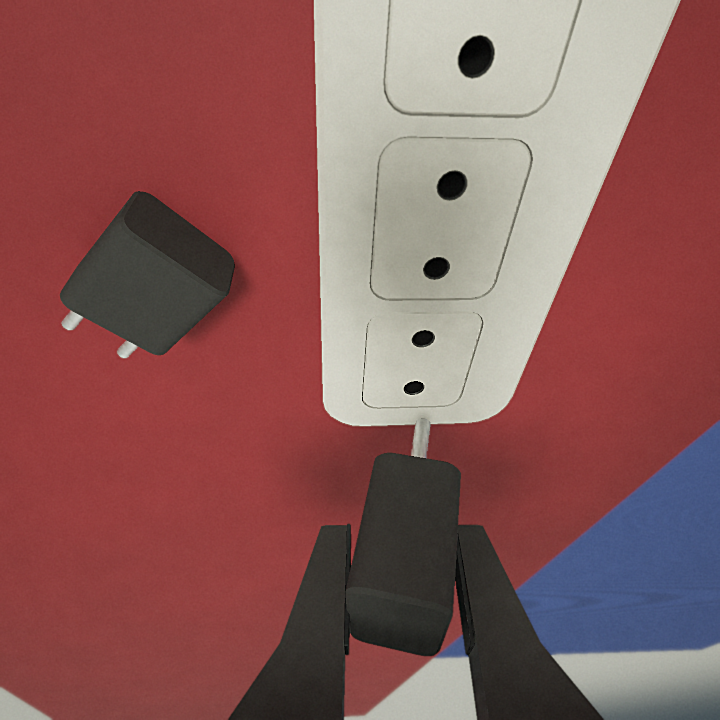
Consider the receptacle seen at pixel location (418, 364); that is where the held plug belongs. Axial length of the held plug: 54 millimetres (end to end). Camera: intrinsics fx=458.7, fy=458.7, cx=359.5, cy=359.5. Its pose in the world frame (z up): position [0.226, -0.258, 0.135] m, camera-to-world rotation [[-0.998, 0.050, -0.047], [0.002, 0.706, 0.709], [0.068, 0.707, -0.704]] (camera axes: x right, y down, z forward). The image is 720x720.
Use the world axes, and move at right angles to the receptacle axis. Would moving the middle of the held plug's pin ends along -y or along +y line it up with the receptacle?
-y

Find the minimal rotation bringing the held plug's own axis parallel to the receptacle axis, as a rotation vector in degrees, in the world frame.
[-2, -16, 0]

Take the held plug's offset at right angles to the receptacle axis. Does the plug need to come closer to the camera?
Yes.

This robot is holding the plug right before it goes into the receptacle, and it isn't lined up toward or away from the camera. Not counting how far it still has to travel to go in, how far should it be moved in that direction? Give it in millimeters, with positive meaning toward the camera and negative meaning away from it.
+31.3 mm

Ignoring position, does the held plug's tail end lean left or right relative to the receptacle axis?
left

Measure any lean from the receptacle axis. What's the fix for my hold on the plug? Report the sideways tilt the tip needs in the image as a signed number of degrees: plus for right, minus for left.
-15°

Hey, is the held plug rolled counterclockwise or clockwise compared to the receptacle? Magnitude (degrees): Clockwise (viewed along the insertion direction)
counterclockwise, 3°

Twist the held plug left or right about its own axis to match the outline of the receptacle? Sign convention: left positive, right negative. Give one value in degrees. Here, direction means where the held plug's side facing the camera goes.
-3

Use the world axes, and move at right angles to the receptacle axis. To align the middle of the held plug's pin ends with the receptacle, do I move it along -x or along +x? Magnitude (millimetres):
+x, 3.1 mm

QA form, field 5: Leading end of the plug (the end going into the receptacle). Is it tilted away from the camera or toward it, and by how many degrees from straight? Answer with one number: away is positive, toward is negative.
5°

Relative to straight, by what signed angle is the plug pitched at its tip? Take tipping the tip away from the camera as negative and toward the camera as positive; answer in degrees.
-5°
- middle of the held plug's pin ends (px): (420, 440)
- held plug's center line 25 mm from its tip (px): (410, 512)
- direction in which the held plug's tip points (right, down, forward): [0.20, -0.67, 0.71]
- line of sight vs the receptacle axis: 47°
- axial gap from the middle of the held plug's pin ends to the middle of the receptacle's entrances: 3.1 mm
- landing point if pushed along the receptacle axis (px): (419, 432)
